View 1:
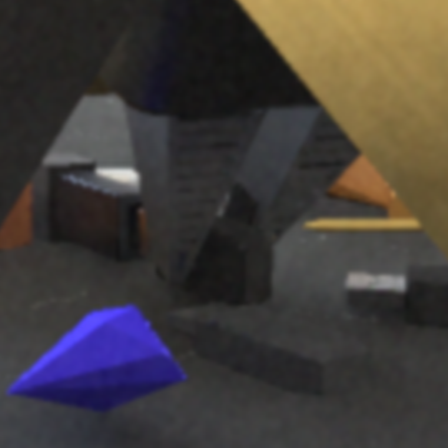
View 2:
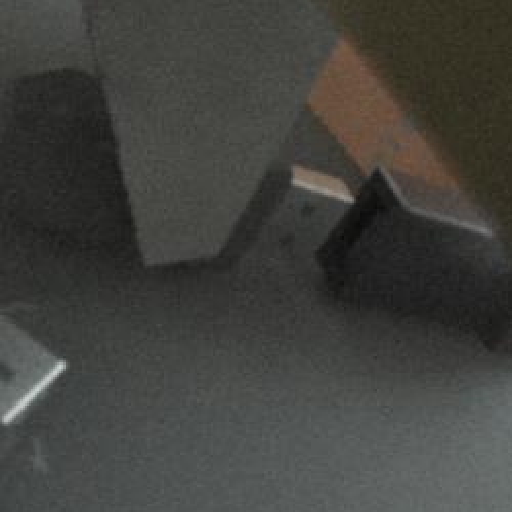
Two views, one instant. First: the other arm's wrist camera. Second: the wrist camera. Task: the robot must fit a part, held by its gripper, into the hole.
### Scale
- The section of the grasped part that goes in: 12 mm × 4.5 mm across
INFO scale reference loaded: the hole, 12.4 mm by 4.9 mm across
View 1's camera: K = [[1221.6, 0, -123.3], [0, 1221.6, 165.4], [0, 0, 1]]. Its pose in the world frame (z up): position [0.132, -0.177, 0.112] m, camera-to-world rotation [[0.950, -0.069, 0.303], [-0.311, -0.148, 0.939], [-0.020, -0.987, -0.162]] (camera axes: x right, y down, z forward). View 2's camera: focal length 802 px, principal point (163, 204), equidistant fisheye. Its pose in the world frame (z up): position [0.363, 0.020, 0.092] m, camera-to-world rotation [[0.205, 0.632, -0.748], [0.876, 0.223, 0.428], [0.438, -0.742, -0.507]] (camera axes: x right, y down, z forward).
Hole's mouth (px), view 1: (136, 227)
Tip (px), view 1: (148, 231)
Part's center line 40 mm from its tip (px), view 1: (241, 267)
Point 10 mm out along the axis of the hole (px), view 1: (156, 234)
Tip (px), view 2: (325, 223)
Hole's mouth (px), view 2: (357, 232)
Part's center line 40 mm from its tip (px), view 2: (48, 146)
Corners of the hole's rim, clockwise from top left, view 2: (375, 188), (389, 210), (339, 275), (327, 252)
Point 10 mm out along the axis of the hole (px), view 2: (301, 216)
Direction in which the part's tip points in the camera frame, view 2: [0.88, 0.23, 0.42]
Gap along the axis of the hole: 5.9 mm
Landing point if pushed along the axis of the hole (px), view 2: (357, 232)
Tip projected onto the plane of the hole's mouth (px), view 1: (136, 226)

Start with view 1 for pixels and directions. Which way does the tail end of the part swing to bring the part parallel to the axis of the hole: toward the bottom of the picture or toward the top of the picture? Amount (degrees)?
0°

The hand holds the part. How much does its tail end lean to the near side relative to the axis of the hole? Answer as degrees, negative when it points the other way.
0
